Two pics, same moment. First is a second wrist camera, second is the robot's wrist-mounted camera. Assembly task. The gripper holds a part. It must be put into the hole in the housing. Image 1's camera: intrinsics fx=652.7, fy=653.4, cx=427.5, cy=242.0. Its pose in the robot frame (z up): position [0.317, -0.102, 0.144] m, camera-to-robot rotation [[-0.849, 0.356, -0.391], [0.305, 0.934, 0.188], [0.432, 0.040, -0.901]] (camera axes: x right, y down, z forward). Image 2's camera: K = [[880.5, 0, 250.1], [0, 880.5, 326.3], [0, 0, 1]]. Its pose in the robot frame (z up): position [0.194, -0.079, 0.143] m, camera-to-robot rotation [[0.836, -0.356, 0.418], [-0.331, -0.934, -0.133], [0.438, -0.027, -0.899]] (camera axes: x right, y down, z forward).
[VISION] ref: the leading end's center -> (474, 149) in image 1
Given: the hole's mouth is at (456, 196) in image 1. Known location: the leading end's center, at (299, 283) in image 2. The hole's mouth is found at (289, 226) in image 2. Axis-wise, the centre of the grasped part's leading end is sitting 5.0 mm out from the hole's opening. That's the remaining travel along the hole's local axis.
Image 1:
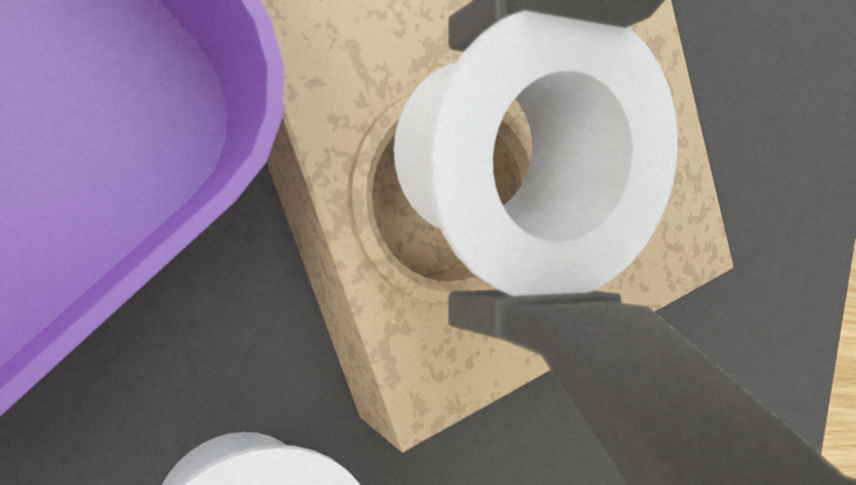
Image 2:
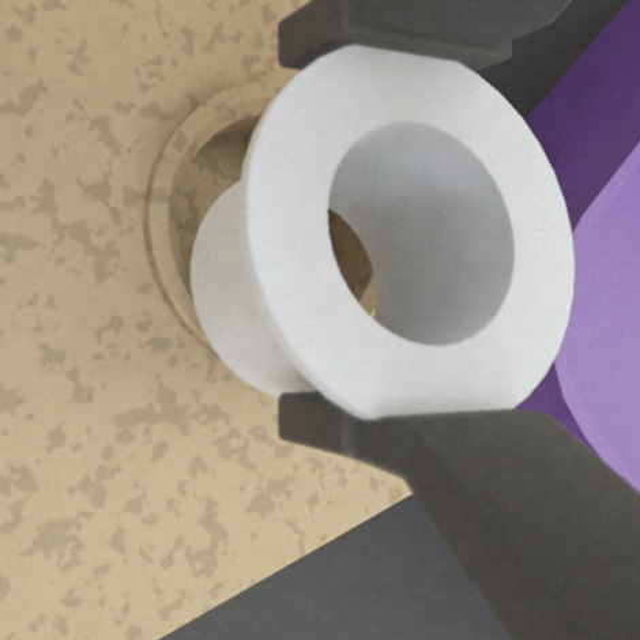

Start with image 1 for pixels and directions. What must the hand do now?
Tilt the part's tail end 7 degrees toward the top of the picture, pivoting on its leading end. Shift the part 8.6 mm toward the bottom of the picture and 2.5 mm nearer to the camera. Then push it straight in.

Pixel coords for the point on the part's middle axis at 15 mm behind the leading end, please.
(516, 153)

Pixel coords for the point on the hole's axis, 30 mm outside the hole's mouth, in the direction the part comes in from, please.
(545, 191)

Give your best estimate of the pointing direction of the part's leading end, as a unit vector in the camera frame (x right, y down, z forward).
[-0.42, -0.17, 0.89]

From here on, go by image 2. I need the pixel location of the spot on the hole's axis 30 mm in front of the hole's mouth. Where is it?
(411, 193)

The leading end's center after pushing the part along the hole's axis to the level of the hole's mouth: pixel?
(283, 286)

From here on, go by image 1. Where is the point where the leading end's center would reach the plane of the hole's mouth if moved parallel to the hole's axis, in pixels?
(462, 152)
